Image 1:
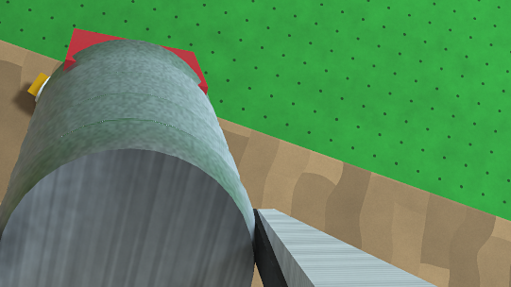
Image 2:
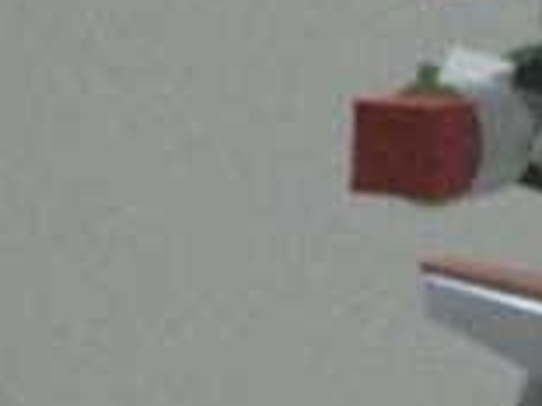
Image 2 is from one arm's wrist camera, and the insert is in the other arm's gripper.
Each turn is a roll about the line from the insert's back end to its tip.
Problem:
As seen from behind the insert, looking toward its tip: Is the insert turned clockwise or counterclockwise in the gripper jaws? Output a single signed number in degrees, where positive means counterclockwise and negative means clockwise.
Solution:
-12
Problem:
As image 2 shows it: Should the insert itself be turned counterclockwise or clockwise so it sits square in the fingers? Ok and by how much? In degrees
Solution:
12° clockwise
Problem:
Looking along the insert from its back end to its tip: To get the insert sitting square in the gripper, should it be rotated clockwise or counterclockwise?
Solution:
Counterclockwise
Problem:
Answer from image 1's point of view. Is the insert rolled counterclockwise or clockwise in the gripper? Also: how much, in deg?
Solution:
12° clockwise
